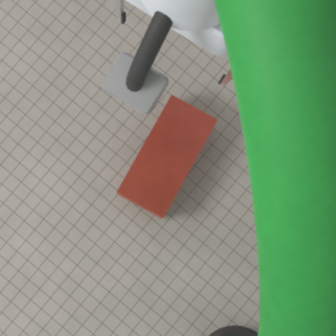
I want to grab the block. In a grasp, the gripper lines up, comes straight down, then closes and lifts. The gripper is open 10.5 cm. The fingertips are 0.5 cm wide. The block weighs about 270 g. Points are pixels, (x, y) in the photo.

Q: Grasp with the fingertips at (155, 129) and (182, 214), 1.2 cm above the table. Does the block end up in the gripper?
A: No.
